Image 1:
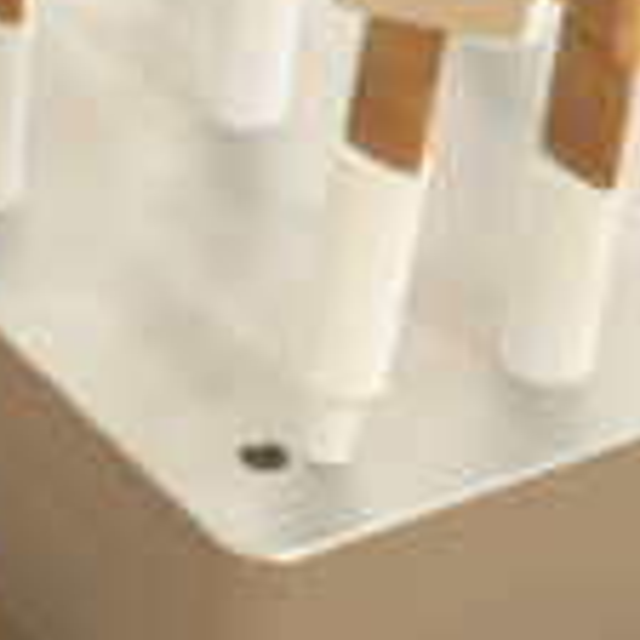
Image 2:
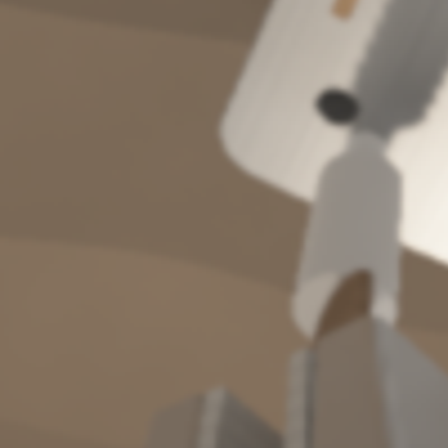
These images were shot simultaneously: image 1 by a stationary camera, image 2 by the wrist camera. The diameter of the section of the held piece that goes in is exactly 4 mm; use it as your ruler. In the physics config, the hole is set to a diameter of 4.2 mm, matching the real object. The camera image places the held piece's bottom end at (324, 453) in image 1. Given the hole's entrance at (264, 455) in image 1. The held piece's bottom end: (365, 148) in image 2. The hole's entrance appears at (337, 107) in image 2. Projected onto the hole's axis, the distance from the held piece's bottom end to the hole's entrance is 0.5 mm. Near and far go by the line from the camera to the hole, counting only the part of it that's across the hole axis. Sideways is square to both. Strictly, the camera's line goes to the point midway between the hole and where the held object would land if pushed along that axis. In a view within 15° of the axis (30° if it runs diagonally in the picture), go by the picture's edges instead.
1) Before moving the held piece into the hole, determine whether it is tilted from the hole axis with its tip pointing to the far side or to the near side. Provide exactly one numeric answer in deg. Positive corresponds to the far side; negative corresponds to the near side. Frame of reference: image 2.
7.5

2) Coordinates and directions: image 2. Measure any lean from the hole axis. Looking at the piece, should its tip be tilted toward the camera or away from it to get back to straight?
toward

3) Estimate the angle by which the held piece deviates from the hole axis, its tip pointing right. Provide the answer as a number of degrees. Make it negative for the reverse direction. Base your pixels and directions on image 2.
-9.3

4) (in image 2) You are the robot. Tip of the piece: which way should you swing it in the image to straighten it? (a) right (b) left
a

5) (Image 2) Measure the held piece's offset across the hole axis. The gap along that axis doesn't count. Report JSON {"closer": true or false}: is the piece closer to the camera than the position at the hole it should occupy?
{"closer": false}

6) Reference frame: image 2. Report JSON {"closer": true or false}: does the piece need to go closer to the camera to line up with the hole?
{"closer": true}

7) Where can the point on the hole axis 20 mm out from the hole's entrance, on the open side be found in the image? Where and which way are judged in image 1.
(288, 256)

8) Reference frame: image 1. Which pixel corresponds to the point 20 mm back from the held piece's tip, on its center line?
(366, 231)

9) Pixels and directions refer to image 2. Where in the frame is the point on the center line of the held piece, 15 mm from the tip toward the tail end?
(354, 231)

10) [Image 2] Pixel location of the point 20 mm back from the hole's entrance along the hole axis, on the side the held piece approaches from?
(267, 221)

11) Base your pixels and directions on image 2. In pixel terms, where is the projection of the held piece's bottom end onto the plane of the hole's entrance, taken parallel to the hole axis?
(366, 146)

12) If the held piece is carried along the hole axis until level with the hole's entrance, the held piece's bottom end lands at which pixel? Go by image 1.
(323, 459)
